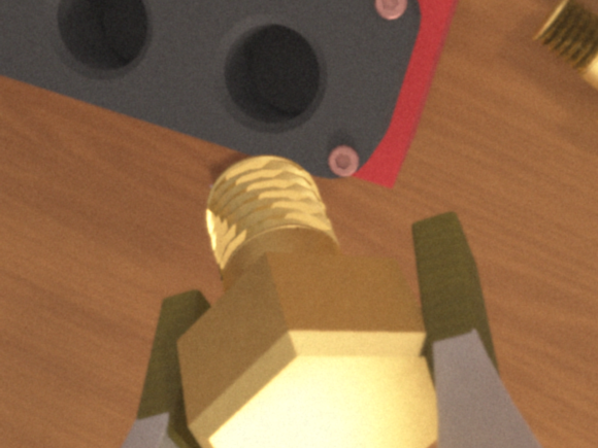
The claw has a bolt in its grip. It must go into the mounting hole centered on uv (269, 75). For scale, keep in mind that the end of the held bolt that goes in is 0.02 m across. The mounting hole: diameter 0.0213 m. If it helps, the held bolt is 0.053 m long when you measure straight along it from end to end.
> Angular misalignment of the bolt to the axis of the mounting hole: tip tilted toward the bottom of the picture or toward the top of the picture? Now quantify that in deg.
Up, 21 degrees

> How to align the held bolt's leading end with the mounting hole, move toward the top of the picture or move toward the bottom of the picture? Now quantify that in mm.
Up, 19.3 mm

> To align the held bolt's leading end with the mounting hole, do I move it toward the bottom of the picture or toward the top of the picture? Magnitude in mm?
Up, 19.3 mm
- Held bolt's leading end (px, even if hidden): (261, 200)
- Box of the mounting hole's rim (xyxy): [221, 24, 317, 124]
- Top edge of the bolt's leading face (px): (263, 156)
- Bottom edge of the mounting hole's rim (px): (270, 124)
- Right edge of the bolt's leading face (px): (310, 190)
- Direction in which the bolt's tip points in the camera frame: [-0.24, -0.59, 0.77]
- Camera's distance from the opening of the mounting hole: 17.1 cm
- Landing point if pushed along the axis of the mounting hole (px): (301, 164)
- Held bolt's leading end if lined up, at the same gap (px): (220, 89)
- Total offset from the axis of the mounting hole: 20.4 mm
